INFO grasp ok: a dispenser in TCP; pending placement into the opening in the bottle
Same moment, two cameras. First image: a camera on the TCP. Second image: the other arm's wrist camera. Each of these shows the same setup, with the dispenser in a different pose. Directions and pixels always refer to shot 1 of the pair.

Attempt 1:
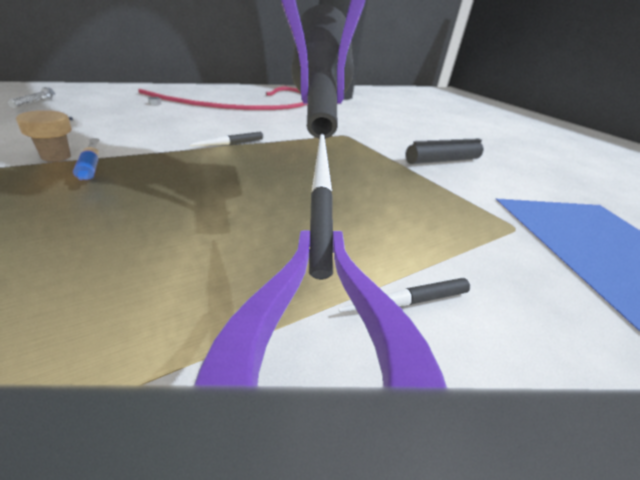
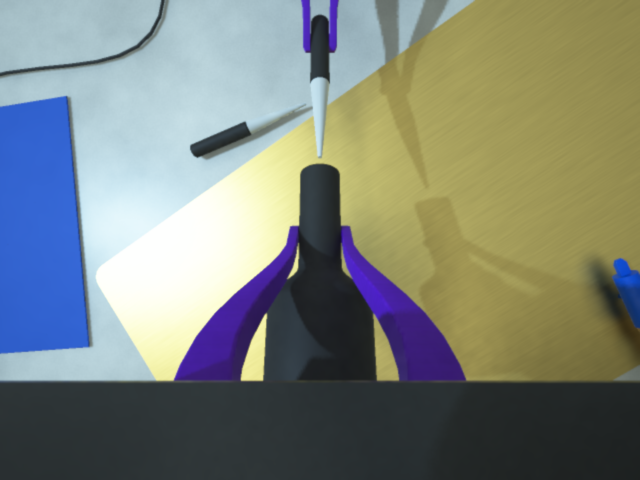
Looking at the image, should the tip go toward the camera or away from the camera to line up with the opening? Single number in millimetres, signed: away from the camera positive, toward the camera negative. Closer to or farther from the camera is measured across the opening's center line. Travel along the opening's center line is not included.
0.0

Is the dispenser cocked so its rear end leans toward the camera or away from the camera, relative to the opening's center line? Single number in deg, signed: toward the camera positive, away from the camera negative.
0
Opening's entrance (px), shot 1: (322, 126)
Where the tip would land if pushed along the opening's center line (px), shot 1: (322, 126)
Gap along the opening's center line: 7.8 mm

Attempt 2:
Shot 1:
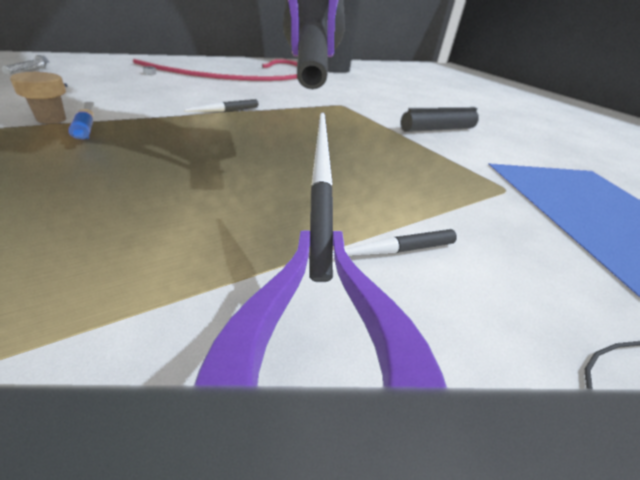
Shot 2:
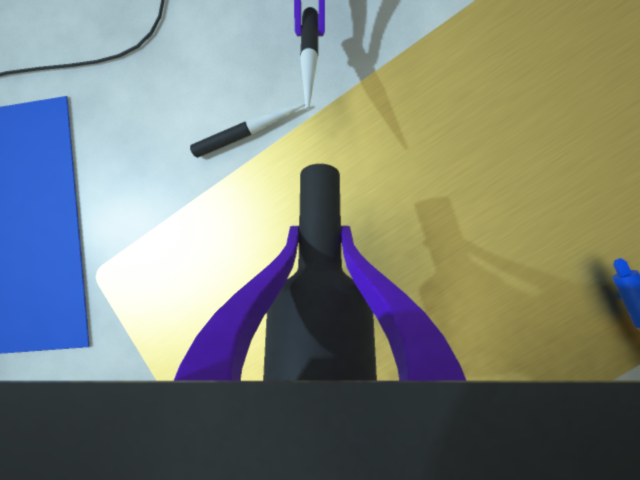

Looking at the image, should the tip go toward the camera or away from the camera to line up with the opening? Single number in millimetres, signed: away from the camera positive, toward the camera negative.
+0.7

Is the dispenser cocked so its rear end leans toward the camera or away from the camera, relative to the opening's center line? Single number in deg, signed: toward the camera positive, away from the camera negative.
-10
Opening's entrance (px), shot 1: (312, 75)
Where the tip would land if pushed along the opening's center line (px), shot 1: (322, 74)
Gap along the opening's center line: 32.1 mm

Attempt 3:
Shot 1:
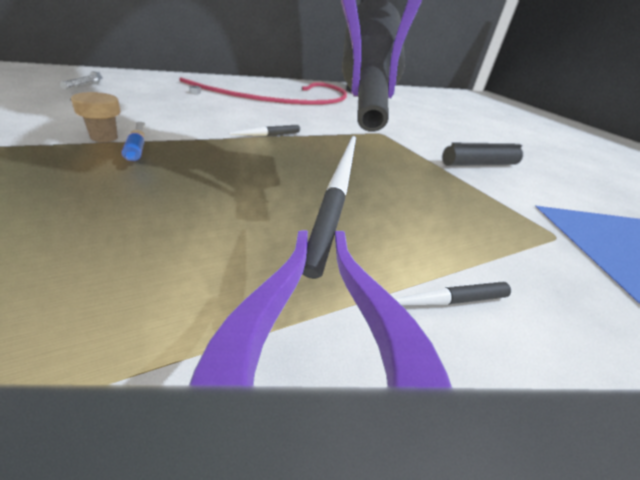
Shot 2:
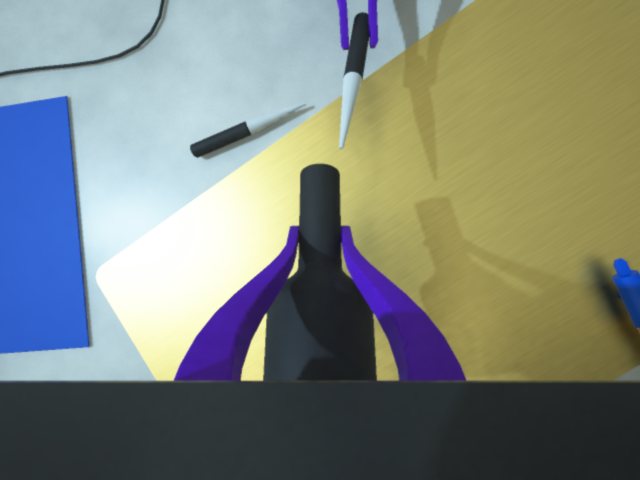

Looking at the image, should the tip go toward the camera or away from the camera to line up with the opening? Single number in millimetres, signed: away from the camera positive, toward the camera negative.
-1.0
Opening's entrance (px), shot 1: (372, 119)
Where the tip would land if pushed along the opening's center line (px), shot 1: (354, 121)
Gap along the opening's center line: 13.4 mm

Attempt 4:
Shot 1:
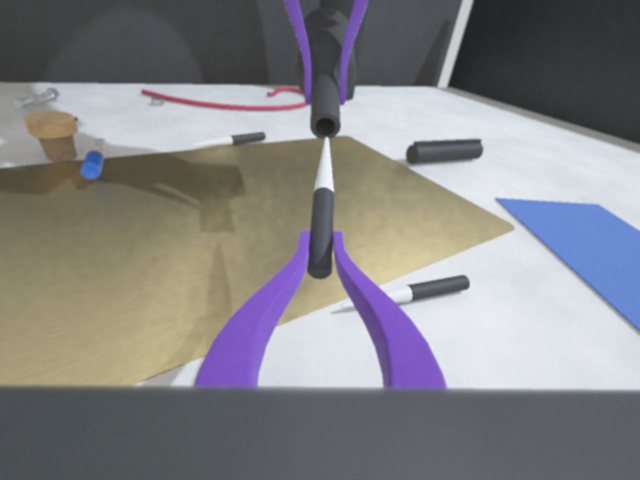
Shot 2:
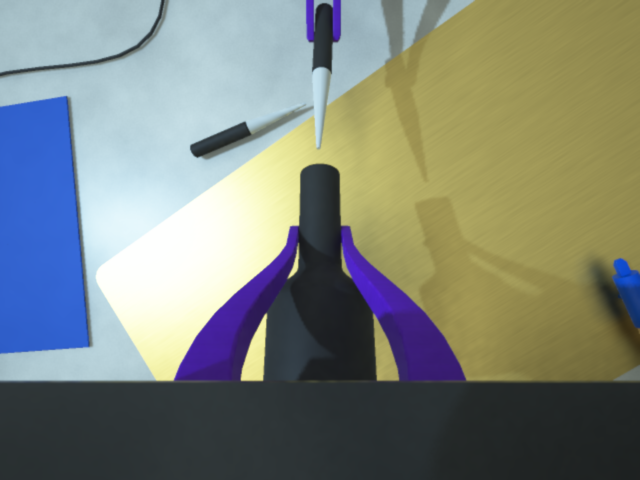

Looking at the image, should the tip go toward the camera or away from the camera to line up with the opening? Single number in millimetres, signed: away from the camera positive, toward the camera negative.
+1.3

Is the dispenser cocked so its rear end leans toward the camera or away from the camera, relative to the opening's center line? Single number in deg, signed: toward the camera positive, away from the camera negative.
+2
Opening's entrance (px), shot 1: (325, 127)
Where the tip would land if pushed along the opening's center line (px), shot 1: (326, 124)
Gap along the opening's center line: 11.2 mm

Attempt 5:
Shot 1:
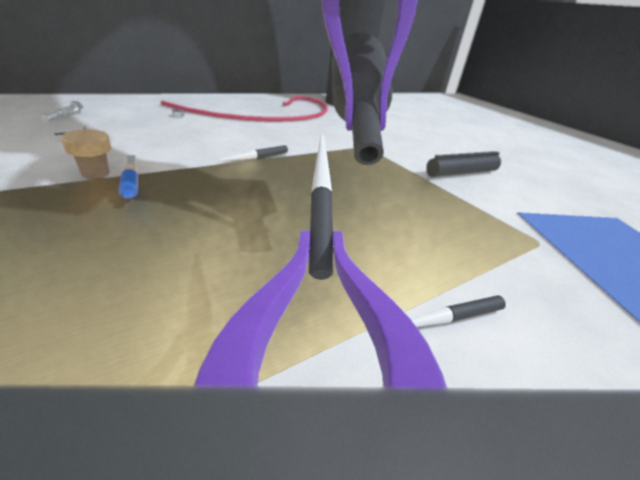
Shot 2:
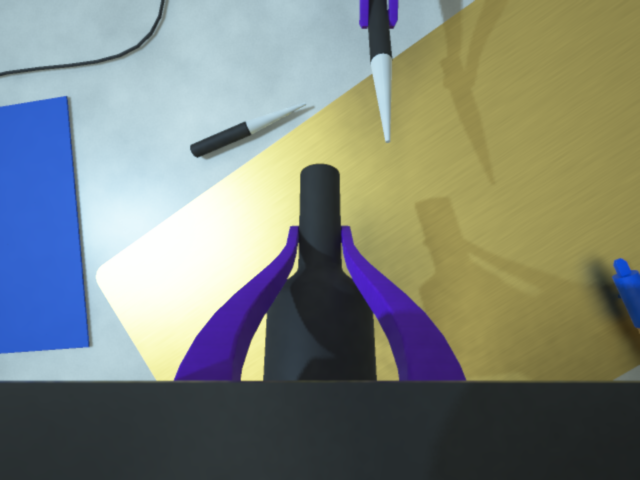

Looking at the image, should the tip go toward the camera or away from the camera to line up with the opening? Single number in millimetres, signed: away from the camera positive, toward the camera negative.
+17.5

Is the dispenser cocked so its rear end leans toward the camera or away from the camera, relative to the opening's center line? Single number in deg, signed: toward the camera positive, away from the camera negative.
0
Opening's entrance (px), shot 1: (368, 154)
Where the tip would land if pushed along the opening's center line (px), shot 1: (322, 130)
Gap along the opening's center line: 4.6 mm

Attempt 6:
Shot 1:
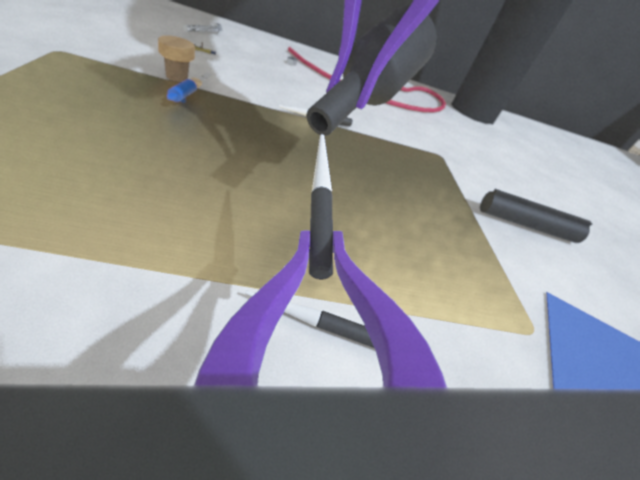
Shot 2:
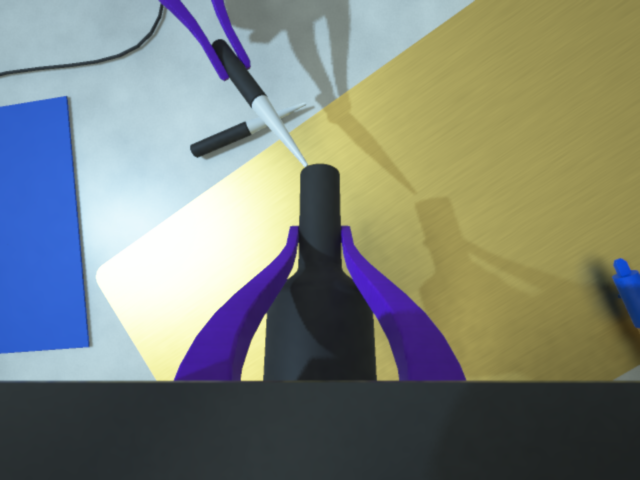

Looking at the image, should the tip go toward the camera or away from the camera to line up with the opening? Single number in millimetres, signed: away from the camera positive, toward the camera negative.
+1.1

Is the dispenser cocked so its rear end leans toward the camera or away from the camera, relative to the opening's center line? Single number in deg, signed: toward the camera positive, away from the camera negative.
+23
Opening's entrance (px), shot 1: (318, 122)
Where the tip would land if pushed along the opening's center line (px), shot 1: (327, 130)
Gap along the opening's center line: 5.2 mm
